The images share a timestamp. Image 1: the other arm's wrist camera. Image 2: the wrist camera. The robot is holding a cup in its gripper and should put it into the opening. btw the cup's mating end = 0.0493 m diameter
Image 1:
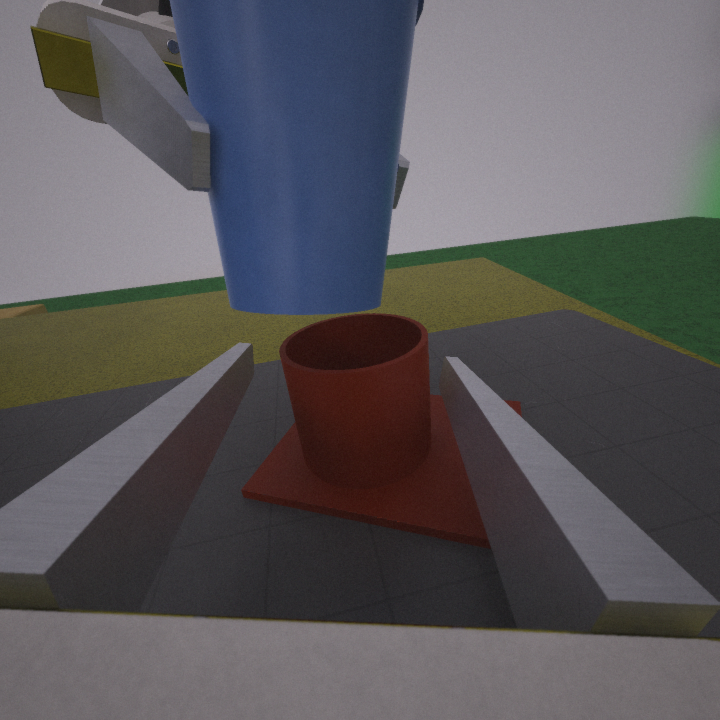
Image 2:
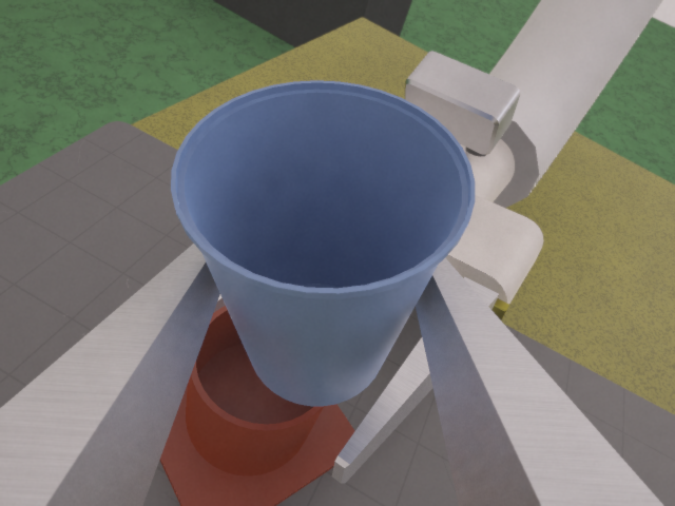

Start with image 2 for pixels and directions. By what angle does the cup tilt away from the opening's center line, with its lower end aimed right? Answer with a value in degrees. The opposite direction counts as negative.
10

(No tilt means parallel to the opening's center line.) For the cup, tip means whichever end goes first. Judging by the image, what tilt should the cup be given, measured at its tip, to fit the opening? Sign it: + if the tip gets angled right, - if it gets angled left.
-10°

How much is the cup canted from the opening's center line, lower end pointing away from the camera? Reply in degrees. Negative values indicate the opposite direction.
7

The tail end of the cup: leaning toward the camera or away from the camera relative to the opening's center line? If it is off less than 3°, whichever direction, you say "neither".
Toward

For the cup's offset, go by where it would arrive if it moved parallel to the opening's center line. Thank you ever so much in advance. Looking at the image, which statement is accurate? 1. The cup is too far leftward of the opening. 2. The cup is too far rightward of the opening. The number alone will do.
2
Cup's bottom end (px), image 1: (307, 303)
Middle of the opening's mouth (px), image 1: (353, 338)
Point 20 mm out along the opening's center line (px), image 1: (346, 286)
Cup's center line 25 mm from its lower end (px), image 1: (305, 224)
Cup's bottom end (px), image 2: (317, 339)
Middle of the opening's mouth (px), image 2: (266, 357)
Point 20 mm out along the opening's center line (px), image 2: (274, 329)
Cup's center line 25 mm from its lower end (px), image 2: (319, 302)
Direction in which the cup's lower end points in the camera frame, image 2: [-0.05, 0.61, 0.79]
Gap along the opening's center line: 18 mm
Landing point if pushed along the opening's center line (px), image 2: (307, 363)
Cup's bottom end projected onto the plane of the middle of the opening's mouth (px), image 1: (316, 351)

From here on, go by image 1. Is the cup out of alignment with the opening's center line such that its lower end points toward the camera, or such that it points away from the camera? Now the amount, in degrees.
9° toward
